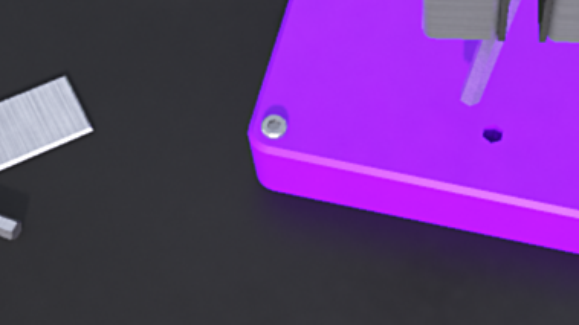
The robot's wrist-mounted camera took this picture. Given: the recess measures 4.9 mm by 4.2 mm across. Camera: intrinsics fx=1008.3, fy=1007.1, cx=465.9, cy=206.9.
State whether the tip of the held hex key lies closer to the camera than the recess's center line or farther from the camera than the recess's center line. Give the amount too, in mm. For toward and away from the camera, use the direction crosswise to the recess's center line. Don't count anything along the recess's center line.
Farther, 3.9 mm
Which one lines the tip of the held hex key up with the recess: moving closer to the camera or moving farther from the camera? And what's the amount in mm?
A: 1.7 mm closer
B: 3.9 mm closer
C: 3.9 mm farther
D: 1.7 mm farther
B
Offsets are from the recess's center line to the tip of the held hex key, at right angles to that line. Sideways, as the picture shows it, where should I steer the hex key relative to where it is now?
Further right
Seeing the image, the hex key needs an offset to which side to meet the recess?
The right
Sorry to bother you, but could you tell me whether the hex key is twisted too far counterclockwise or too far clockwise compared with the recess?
Counterclockwise
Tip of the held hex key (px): (469, 97)
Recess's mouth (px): (492, 133)
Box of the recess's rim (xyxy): [482, 124, 503, 143]
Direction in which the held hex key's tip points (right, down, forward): [-0.18, 0.38, 0.90]
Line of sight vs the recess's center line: 29.0°
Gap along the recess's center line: 6.4 mm
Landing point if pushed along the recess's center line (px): (466, 111)
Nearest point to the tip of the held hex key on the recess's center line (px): (496, 119)
